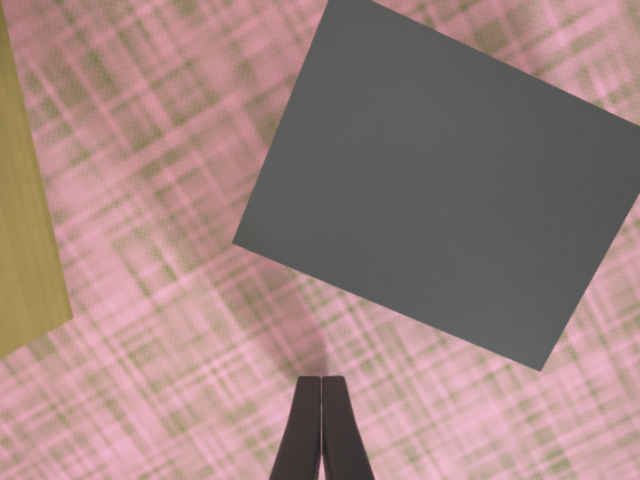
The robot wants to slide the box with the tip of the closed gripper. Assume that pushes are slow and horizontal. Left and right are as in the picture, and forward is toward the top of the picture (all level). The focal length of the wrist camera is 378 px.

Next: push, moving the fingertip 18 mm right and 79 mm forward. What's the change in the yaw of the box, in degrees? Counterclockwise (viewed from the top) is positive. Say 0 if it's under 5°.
-23
